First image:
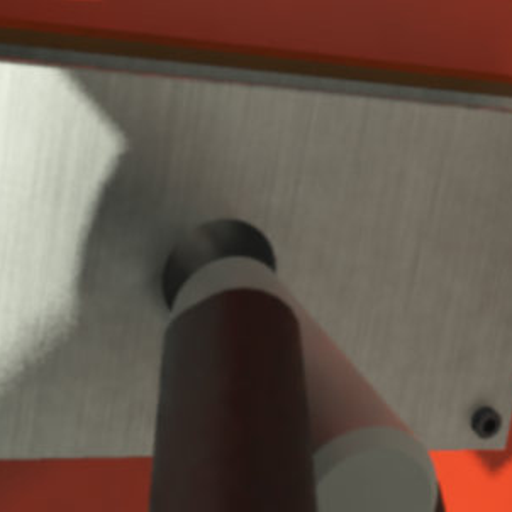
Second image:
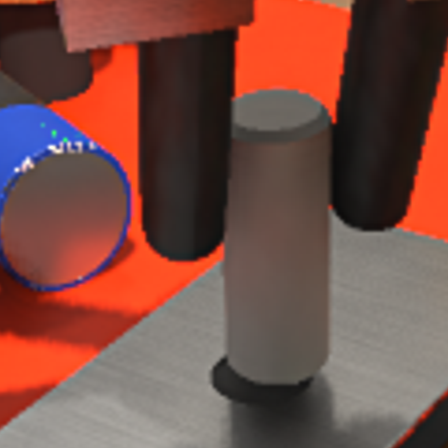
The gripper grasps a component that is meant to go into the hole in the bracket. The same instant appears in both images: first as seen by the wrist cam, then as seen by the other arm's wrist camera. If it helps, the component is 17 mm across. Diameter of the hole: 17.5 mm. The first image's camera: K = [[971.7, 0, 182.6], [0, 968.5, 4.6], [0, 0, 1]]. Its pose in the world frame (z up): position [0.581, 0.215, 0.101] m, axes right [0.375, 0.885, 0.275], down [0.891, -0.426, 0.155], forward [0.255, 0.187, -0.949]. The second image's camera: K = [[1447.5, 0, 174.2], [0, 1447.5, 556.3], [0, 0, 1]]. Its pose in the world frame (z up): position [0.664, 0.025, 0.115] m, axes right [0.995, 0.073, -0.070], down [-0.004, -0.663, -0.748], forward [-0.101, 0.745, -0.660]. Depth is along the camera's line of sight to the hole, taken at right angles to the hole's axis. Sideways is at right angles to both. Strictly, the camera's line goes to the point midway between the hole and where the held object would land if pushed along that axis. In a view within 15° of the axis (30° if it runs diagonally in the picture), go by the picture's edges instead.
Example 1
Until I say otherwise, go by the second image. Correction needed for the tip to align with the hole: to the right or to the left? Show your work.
Tip at [278, 360], hole at [261, 374]
Gap along the axis ≈ 3.8 mm
Pushed straight in, it lands at [278, 379]
Its miss has a component of 16.8 px to the right
Scale that way ≈ 5.94 px/mm
Offset = 16.8 / 5.94 = 2.8 mm
Final answer: left
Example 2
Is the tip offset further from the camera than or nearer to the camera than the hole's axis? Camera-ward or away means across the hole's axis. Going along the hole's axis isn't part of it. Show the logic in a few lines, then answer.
The second image: tip at [278, 360], hole at [261, 374]
The first image: tip at [226, 309], hole at [220, 276]
Let g be the gap along the axis, d the offset away from the second image's camera, and s the offset to the right in the second image
s ≈ 2.8 mm
In the second image it looks 2.2 mm out along the axis: 0.83 g + 0.56 d = 2.2
In the first image it looks -2.1 mm across the axis (right is positive): 0.99 d - 0.15 s = -2.1
Solving: g = 3.8 mm, d = -1.7 mm
Final answer: nearer
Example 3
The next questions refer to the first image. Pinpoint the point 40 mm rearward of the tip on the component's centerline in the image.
[350, 487]
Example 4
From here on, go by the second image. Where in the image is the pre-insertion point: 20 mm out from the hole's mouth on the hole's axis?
[257, 271]
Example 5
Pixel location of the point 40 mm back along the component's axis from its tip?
[273, 135]
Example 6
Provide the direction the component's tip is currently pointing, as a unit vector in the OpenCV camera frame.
[0.06, 0.75, 0.66]
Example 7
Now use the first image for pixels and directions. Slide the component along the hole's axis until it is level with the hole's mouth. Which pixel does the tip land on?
[217, 297]
